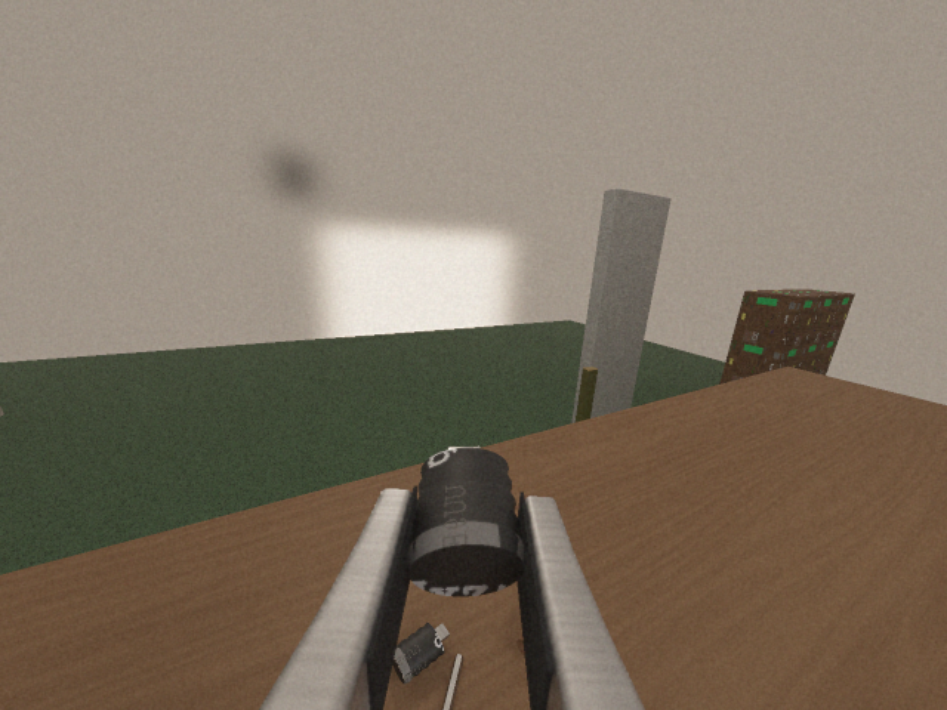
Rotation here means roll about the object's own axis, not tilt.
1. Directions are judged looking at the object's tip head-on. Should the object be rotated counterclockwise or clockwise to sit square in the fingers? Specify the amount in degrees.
4.5° counterclockwise
